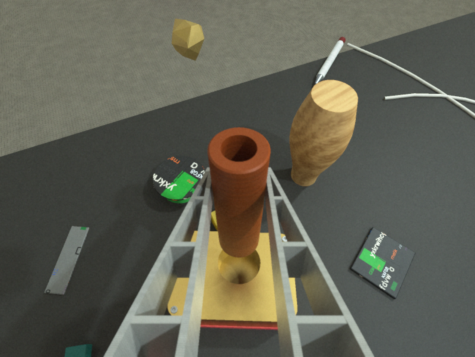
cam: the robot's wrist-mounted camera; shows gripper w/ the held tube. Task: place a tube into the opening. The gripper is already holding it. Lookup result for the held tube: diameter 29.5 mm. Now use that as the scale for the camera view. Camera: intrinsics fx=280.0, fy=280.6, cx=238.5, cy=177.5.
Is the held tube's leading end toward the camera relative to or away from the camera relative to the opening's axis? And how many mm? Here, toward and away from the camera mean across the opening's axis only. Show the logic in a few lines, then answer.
Tip at [238, 238], opening at [239, 262]
Gap along the axis ≈ 28.5 mm
Pushed straight in, it lands at [238, 252]
Its miss has a component of 9.2 px away from the camera
Scale that way ≈ 1.2 px/mm
Offset = 9.2 / 1.2 = 7.7 mm
Answer: 7.7 mm away
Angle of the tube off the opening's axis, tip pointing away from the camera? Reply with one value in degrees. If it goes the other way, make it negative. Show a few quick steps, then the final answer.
Tip at [238, 238]
50 mm back along its center line: [238, 201]
If it were straight, that would be at [239, 203]
The difference has a component of 1.3 px away from the camera
At about 1.44 px/mm, that's 1.3 / 1.44 = 0.9 mm
Its rear end leans asin(0.9 / 50) = 1° that way, so its tip points toward the camera
Answer: -1
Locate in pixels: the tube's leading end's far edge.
[239, 220]
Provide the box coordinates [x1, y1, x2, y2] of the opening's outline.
[217, 242, 260, 284]
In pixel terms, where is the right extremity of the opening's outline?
[260, 262]
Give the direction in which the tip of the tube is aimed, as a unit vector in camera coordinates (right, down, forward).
[0.00, 0.61, 0.80]
